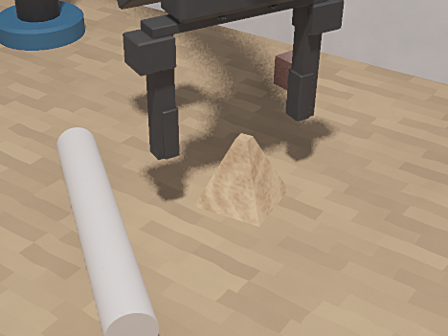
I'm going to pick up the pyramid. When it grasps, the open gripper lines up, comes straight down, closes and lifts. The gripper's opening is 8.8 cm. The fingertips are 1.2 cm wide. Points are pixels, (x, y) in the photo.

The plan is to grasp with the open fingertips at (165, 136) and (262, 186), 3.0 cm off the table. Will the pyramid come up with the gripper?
No
